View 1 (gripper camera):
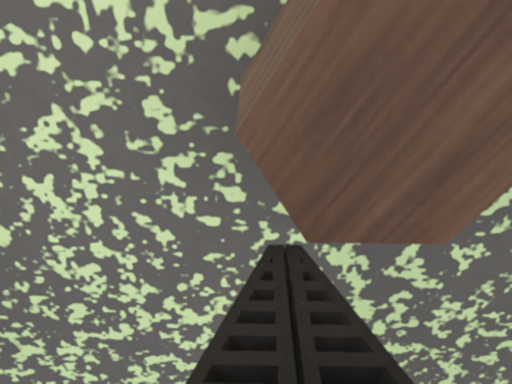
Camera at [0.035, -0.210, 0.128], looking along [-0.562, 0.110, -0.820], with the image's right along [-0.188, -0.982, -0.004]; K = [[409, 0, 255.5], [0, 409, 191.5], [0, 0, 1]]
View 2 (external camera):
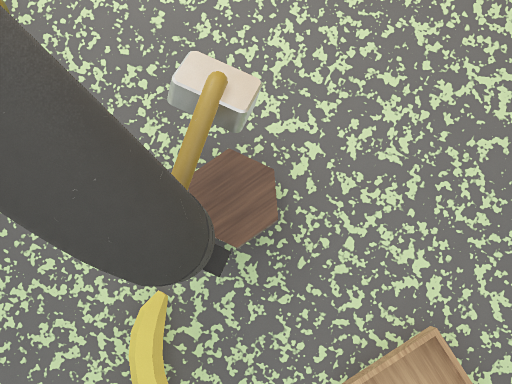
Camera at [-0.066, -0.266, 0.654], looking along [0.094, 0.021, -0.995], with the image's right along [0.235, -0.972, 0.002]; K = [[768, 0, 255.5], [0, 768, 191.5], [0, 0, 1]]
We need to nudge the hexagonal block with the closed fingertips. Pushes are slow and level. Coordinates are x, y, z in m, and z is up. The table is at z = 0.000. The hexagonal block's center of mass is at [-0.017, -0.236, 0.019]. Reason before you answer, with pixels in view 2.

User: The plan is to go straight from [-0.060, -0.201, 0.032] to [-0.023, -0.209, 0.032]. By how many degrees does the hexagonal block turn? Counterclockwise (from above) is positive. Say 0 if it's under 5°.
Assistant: Center of mass: [233, 199]
Path: [177, 240] to [198, 197]
Looking along the push, its line passes 0.026 m left of the center of mass.
Pushing on the left turns it clockwise.
Answer: -24
